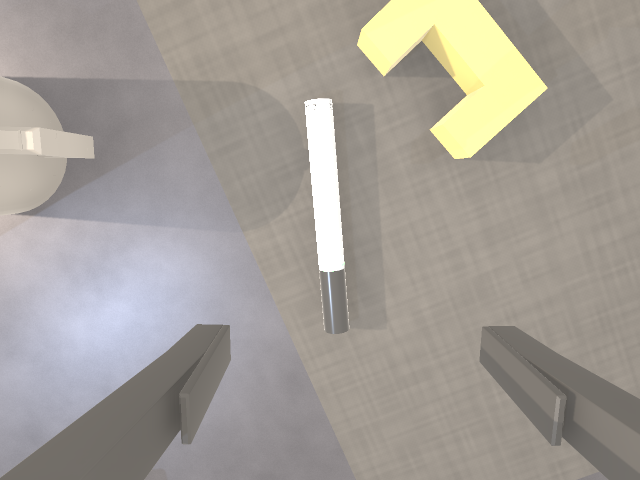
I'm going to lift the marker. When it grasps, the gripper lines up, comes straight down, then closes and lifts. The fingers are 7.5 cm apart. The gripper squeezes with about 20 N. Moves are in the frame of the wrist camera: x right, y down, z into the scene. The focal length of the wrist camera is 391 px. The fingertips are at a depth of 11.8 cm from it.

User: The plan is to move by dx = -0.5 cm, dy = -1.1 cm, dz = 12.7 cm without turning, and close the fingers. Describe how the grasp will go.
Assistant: It's held firmly, and lifts cleanly.

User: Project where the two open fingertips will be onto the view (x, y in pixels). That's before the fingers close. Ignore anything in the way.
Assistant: [268, 271] and [388, 271]
